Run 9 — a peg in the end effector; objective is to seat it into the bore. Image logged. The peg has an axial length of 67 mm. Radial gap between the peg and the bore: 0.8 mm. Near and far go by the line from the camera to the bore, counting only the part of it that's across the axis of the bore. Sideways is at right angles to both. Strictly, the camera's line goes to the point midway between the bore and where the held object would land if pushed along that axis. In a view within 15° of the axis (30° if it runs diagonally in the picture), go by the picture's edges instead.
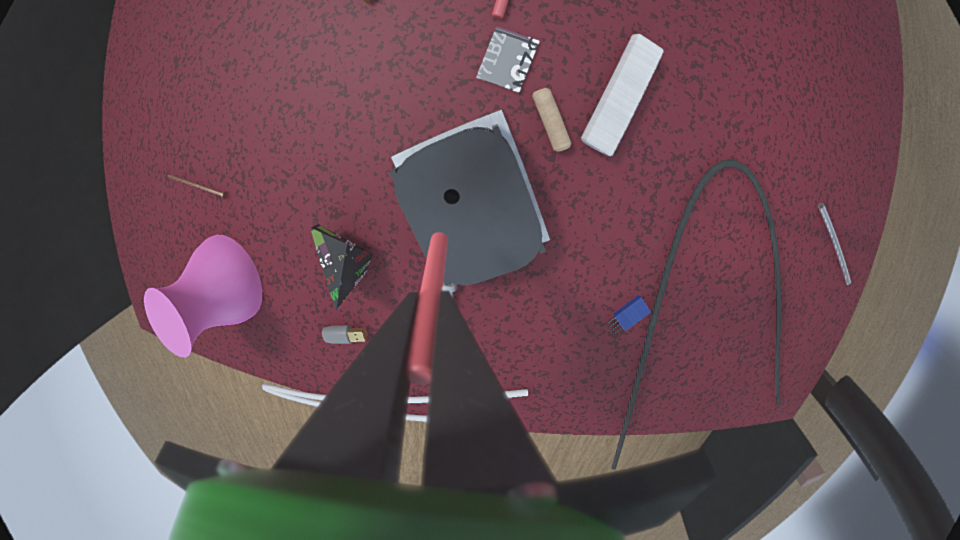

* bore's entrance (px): (451, 196)
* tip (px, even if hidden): (439, 239)
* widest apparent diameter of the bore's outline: 16 px
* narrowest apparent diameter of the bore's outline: 16 px
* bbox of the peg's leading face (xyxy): [433, 233, 445, 244]
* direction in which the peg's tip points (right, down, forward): [-0.04, -0.51, 0.86]
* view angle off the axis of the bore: 16°
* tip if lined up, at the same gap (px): (439, 222)
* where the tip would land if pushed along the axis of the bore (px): (451, 210)
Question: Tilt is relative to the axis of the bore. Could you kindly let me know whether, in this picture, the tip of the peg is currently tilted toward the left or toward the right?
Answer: The tip is tilted toward the left.
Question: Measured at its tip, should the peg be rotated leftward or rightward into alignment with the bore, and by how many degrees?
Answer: Rightward, 5°
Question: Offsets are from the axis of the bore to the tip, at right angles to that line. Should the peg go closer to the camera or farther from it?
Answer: Closer
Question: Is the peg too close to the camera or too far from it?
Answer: Too far
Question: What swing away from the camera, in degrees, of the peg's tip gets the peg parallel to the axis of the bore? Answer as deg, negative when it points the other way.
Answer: 1
